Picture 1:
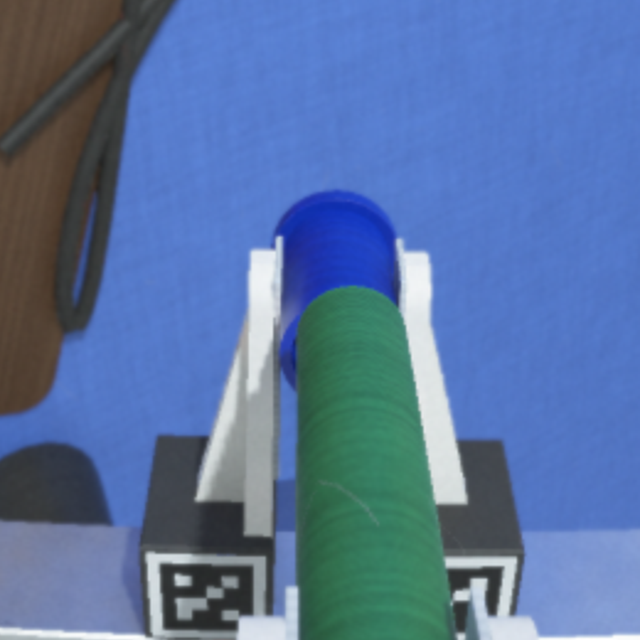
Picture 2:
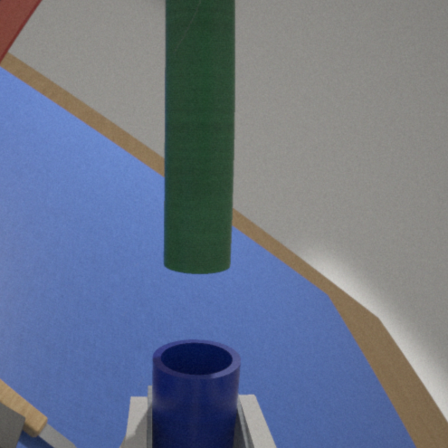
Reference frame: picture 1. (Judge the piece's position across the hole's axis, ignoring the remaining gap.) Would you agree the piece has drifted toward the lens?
Yes

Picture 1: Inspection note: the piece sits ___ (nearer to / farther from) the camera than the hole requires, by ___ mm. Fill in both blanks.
Nearer to, 9 mm

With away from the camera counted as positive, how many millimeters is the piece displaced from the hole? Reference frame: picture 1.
-9 mm

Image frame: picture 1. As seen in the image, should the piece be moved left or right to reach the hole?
Left

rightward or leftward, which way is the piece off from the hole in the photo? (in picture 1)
rightward
